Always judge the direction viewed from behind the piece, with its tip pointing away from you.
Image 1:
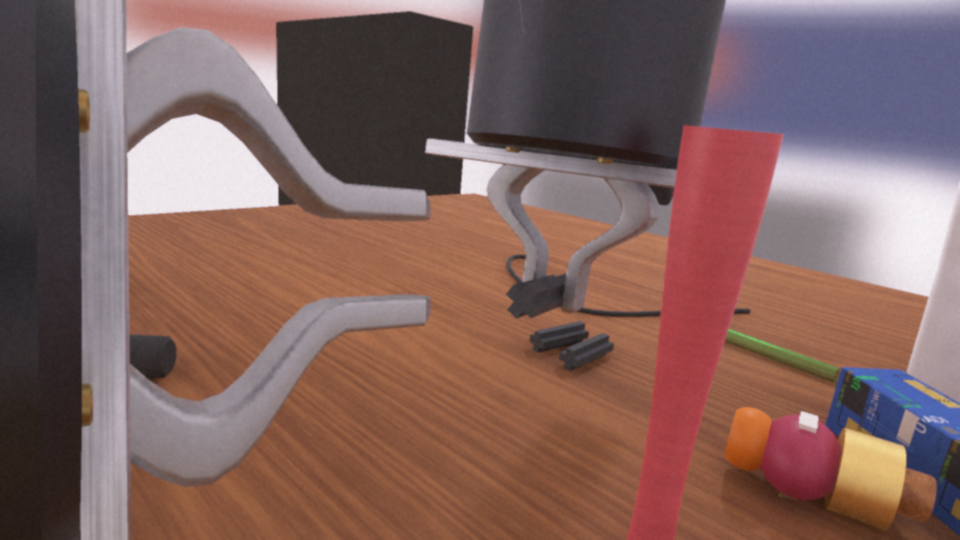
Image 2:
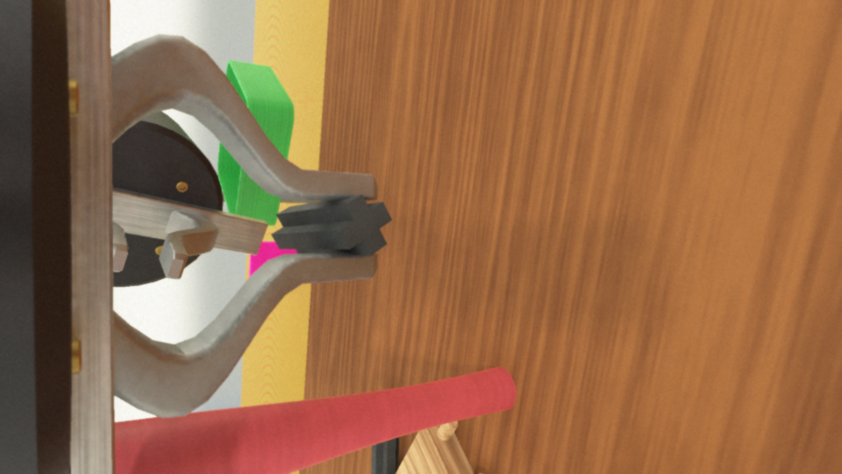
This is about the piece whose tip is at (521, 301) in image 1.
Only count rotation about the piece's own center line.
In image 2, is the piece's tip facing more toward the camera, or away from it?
Away
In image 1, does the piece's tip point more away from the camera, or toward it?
Toward
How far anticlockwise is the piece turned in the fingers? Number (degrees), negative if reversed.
+29.5
